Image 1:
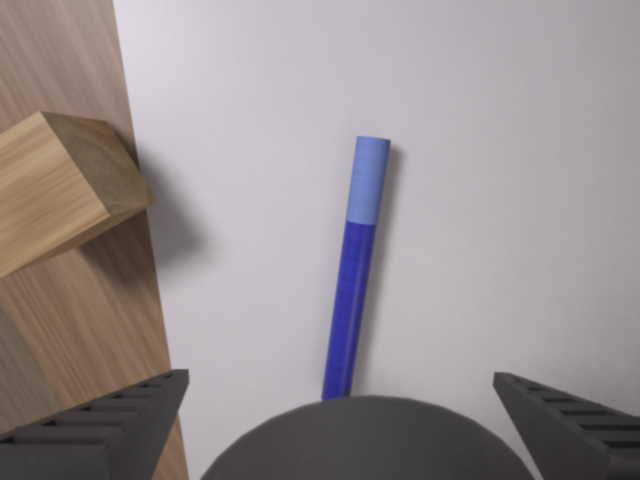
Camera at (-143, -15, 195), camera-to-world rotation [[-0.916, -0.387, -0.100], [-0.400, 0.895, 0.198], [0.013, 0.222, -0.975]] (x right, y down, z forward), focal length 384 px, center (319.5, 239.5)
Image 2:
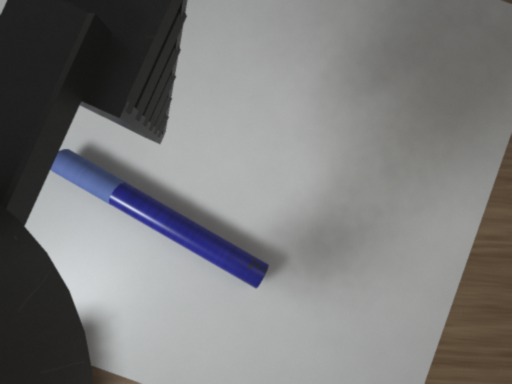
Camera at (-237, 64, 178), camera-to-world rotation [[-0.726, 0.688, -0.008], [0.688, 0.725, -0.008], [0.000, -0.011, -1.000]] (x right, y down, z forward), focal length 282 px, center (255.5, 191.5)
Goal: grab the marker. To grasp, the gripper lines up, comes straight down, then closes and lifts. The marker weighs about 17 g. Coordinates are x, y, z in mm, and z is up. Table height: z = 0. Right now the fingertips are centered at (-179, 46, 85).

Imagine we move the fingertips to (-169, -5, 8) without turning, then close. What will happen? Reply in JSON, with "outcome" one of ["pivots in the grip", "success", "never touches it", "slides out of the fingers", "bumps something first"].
{"outcome": "success"}
